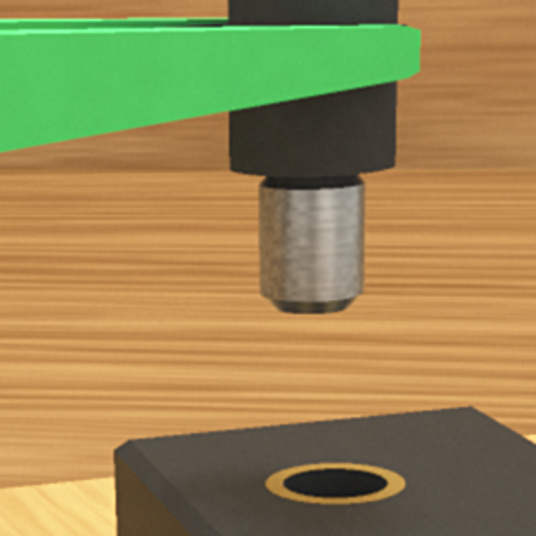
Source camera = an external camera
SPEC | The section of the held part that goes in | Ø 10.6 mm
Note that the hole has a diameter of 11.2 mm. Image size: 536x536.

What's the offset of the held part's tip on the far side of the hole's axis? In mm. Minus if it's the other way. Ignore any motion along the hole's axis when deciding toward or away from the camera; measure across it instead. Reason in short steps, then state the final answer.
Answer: Tip at [311, 307], hole at [335, 483]
Gap along the axis ≈ 19.3 mm
Pushed straight in, it lands at [310, 489]
Its miss has a component of 5.9 px toward the camera
Scale that way ≈ 2.76 px/mm
Offset = 5.9 / 2.76 = 2.1 mm
Answer: -2.1
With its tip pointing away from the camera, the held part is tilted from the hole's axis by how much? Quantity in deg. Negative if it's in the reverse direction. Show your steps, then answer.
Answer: Tip at [311, 307]
20 mm back along its center line: [312, 104]
If it were straight, that would be at [312, 104]
The difference has a component of 0.4 px away from the camera
At about 1.09 px/mm, that's 0.4 / 1.09 = 0.4 mm
Its tail end leans asin(0.4 / 20) = 1° that way, so its tip points toward the camera
Answer: -1
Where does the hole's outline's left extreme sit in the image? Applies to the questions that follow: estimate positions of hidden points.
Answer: [282, 483]
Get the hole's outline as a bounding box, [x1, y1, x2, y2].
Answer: [282, 468, 388, 498]
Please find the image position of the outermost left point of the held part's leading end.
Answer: [274, 308]
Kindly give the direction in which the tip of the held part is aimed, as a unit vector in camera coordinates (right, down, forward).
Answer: [0.04, 0.94, 0.34]
